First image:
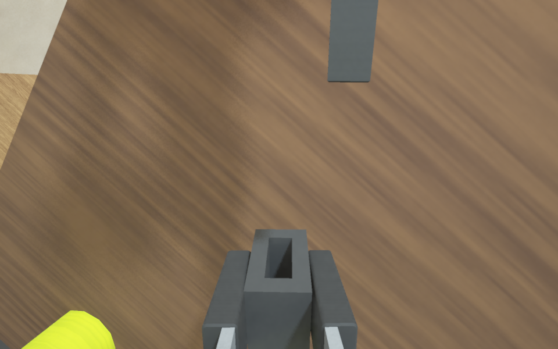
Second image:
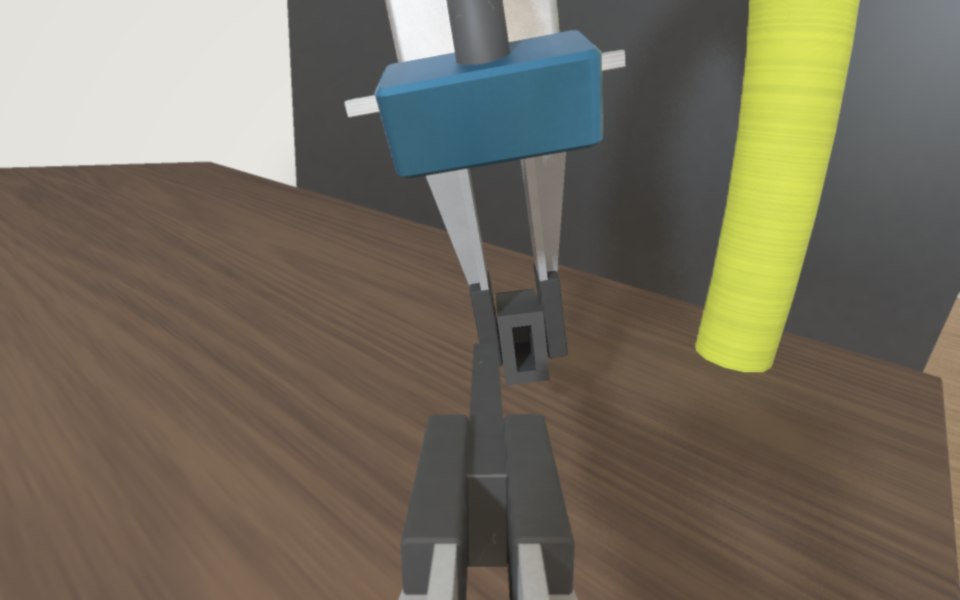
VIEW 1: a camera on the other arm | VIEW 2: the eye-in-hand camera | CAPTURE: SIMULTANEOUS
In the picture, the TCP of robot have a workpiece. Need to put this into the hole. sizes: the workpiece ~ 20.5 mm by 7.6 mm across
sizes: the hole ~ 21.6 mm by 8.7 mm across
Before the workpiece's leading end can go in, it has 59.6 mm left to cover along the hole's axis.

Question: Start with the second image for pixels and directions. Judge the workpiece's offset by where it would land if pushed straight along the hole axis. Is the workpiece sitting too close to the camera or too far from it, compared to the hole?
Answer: Too close

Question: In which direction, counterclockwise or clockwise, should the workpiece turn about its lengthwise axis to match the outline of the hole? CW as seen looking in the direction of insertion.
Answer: counterclockwise

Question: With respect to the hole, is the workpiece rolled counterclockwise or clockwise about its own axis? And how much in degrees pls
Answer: clockwise, 6.9 degrees

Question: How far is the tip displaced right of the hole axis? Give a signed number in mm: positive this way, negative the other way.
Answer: -15.3

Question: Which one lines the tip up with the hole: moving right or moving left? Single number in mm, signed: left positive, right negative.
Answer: -15.3

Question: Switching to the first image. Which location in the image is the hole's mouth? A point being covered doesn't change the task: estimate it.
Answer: (279, 256)

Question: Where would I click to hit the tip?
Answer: (345, 77)

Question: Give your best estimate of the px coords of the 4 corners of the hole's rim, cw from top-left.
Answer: (268, 237), (291, 237), (292, 278), (264, 278)

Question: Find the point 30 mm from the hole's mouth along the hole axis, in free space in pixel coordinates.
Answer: (278, 175)

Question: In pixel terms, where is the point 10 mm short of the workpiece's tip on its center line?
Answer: (349, 25)

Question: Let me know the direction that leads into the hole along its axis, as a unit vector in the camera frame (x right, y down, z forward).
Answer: [0.01, 0.92, 0.38]

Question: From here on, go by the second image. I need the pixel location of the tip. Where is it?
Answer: (485, 373)

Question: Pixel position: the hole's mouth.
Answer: (524, 349)

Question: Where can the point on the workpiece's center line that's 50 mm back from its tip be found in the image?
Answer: (486, 459)

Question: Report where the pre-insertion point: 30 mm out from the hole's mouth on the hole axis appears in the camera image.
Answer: (530, 376)

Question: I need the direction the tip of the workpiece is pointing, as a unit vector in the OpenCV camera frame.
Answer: [0.01, -0.26, 0.97]

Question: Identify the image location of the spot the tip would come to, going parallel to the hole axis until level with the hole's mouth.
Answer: (485, 318)

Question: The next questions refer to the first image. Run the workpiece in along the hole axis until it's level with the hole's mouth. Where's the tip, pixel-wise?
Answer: (329, 292)

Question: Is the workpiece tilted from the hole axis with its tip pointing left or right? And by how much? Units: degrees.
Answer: 0.0 degrees
